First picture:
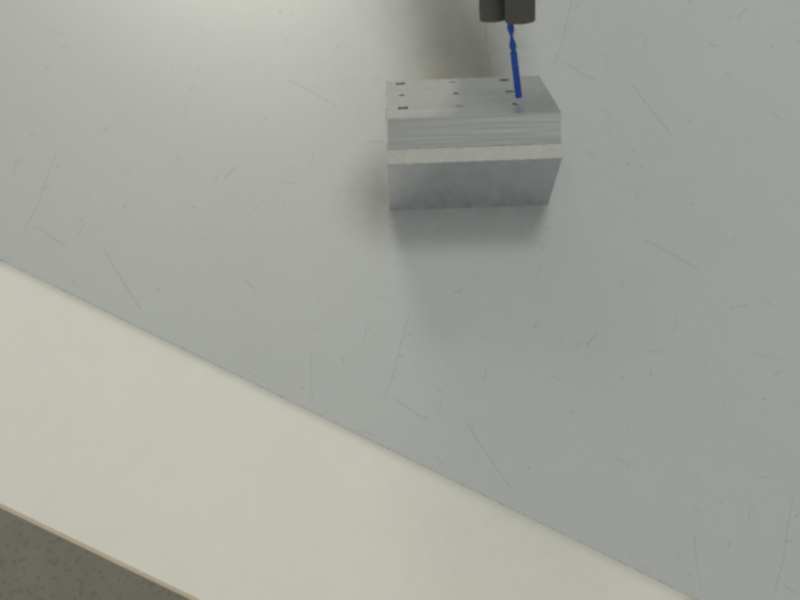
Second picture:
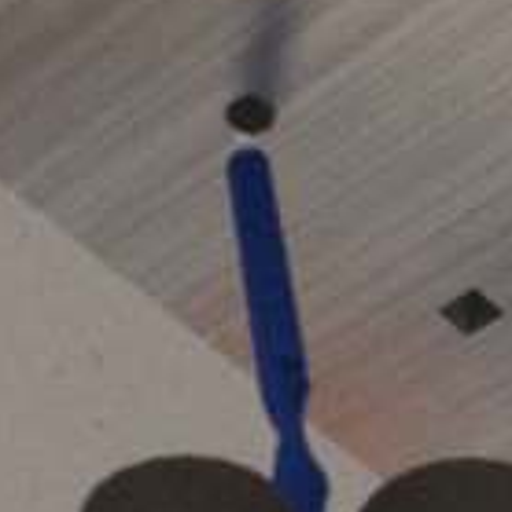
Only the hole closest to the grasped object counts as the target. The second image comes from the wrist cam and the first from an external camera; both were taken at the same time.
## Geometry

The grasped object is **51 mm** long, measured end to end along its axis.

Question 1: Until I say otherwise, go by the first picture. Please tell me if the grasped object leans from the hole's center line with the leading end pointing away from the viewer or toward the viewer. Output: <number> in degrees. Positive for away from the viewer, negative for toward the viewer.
-4
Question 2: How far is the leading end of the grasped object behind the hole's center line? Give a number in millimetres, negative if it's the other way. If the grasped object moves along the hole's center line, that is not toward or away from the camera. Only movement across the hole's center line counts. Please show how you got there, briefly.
The first picture: leading end at [518, 97], hole at [515, 103]
The second picture: leading end at [247, 162], hole at [250, 119]
Let g be the gap along the axis, d the offset away from the first picture's camera, and s the offset to the right in the first picture
s ≈ 1.5 mm
In the first picture it looks 3.0 mm out along the axis: 0.97 g + 0.23 d = 3.0
In the second picture it looks -0.1 mm across the axis (right is positive): 0.62 d - 0.78 s = -0.1
Solving: g = 2.7 mm, d = 1.7 mm
Answer: 1.7
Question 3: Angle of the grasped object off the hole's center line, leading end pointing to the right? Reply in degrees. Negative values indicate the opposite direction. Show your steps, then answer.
Leading end at [518, 97]
30 mm back along its center line: [511, 37]
If it were straight, that would be at [519, 37]
The difference has a component of 7.5 px to the left
At about 2.05 px/mm, that's 7.5 / 2.05 = 3.7 mm
Its back end leans asin(3.7 / 30) = 7° that way, so its leading end points to the right
Answer: 7
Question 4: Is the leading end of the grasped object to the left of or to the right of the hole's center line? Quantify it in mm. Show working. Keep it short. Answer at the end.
Leading end at [518, 97], hole at [515, 103]
Gap along the axis ≈ 2.7 mm
Pushed straight in, it lands at [518, 103]
Its miss has a component of 3.0 px to the right
Scale that way ≈ 2.02 px/mm
Offset = 3.0 / 2.02 = 1.5 mm
Answer: 1.5 mm right
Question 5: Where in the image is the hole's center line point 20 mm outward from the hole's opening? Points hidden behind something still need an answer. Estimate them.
[516, 63]
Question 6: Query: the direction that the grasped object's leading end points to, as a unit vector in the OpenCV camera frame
[0.15, 0.94, 0.31]
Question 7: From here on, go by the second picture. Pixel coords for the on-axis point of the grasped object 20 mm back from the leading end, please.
[277, 340]
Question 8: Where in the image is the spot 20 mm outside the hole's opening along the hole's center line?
[241, 295]
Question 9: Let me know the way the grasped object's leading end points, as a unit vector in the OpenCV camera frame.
[-0.11, -0.56, 0.82]
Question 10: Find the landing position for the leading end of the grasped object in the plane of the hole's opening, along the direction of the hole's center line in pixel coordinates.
[248, 141]
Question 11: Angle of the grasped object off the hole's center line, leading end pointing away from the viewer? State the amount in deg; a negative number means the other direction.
2
